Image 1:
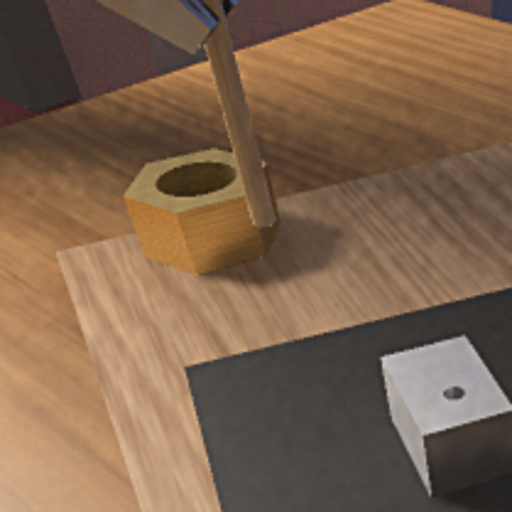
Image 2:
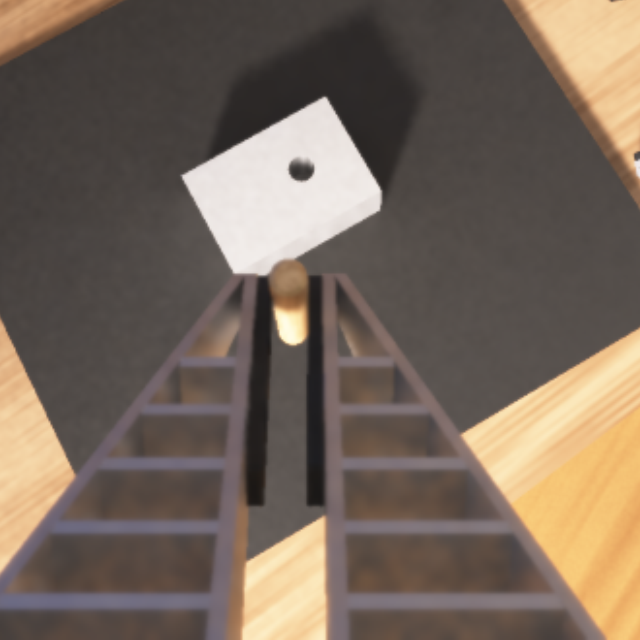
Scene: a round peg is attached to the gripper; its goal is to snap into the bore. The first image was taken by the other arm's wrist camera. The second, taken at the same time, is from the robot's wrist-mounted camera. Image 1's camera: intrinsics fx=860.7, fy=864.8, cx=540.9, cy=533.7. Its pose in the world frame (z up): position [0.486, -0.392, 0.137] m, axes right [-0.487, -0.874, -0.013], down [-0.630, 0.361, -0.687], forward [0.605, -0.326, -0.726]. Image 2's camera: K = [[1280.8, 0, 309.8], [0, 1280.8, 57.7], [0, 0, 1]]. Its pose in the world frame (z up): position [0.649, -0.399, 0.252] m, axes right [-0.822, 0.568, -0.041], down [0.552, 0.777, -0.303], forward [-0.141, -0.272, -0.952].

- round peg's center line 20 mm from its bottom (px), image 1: x=236, y=115
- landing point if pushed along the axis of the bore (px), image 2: x=305, y=352
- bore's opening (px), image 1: x=454, y=393
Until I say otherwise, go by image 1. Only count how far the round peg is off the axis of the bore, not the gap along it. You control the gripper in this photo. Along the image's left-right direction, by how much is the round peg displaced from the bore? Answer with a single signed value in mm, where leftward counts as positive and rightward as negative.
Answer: +31 mm
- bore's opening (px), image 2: x=301, y=168
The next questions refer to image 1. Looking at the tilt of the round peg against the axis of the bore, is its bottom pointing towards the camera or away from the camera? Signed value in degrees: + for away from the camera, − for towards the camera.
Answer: 3
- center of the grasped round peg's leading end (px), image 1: x=264, y=224
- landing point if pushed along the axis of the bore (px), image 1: x=307, y=388
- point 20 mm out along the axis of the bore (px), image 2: x=295, y=142
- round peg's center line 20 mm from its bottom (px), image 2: x=291, y=312
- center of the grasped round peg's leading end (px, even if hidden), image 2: x=293, y=330
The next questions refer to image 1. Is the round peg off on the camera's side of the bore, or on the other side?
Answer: the other side
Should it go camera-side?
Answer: Yes.
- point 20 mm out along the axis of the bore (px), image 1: x=445, y=313
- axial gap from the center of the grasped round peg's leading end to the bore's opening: 38 mm
